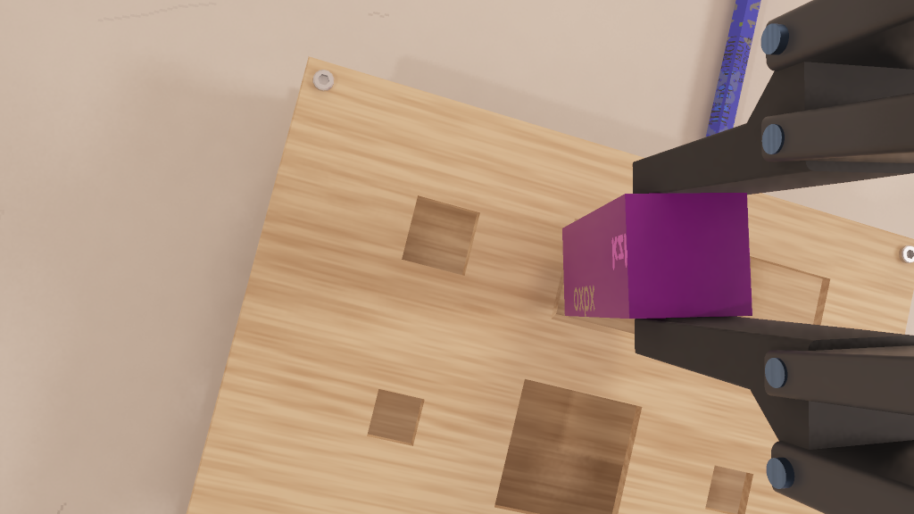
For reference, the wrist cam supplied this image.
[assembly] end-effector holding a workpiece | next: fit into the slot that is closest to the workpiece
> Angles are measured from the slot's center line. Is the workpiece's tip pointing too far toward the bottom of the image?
Yes
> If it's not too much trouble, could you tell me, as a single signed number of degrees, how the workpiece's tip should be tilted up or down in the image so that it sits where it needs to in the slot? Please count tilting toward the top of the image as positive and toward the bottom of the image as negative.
+2°
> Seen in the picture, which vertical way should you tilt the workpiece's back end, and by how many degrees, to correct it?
Down, 2°
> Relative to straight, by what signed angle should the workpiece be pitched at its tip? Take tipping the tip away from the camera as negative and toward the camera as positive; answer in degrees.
+9°
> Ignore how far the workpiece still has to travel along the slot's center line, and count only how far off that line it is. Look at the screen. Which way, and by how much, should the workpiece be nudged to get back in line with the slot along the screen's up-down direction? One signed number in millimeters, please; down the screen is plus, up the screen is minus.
+3 mm
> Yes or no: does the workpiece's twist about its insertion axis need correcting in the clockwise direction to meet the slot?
Yes
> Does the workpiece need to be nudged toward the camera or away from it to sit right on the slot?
Away from it
